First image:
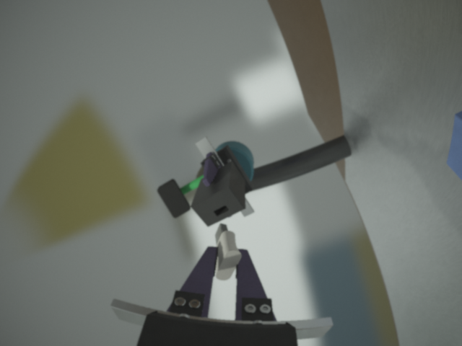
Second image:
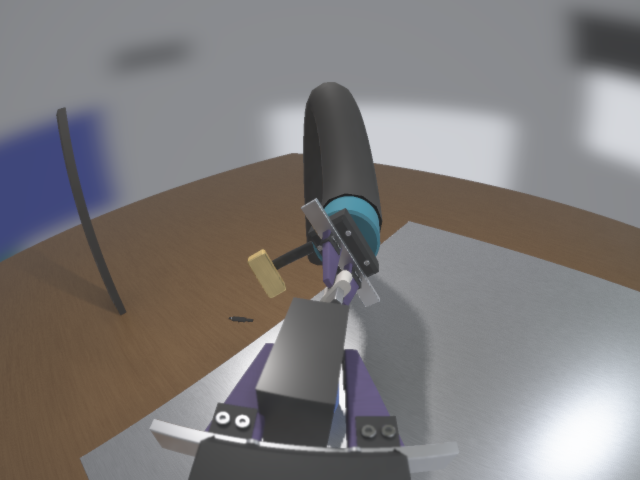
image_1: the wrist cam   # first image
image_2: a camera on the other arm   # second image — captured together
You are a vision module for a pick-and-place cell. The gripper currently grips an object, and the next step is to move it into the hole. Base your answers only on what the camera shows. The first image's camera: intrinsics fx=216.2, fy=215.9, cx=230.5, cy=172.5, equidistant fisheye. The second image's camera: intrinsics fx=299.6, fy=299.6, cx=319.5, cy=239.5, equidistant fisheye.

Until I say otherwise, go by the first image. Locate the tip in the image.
(220, 230)

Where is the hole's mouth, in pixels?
(221, 211)

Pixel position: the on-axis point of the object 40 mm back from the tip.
(227, 260)

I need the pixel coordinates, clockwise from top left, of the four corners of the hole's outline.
(213, 211), (225, 205), (229, 210), (217, 216)

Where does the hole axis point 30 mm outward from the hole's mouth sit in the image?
(218, 231)

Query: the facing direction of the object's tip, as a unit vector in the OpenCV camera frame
[-0.15, -0.30, 0.94]

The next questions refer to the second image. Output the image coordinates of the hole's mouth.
(325, 335)

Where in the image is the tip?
(331, 307)

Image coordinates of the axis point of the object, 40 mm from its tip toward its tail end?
(337, 286)

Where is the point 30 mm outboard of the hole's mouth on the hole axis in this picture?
(332, 304)

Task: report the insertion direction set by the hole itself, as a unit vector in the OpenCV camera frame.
[-0.16, 0.39, -0.91]

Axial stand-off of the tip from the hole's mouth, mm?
30.3 mm

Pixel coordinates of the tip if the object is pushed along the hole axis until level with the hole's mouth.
(325, 338)

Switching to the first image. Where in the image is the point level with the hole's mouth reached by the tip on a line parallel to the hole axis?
(223, 209)

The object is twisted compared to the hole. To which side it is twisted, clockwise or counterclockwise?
Counterclockwise

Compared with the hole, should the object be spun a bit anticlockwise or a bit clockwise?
clockwise

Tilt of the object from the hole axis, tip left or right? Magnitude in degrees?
left, 10°

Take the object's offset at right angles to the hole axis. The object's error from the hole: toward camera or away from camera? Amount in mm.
Toward camera, 1.8 mm.

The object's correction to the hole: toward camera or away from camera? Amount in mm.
Away from camera, 1.8 mm.

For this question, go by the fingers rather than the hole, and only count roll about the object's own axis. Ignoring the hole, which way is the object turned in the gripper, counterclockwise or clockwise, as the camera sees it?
It's turned clockwise in the gripper.

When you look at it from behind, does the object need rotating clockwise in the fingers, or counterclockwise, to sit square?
counterclockwise

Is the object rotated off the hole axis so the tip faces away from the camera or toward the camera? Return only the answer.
away

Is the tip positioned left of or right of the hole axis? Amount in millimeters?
right, 1.8 mm

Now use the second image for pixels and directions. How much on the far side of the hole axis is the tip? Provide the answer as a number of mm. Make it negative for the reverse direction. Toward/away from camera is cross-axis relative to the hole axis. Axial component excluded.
+2.5

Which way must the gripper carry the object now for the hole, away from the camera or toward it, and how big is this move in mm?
Toward the camera, 2.5 mm.
